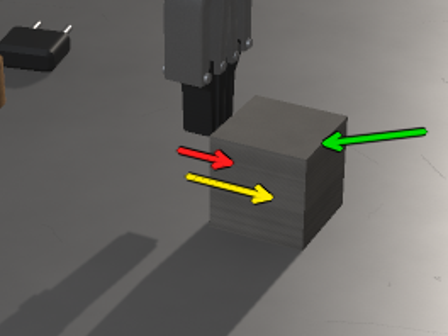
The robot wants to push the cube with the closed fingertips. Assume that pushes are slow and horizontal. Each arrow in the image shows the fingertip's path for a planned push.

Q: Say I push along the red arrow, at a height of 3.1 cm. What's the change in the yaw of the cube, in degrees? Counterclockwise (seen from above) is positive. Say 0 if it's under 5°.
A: 7
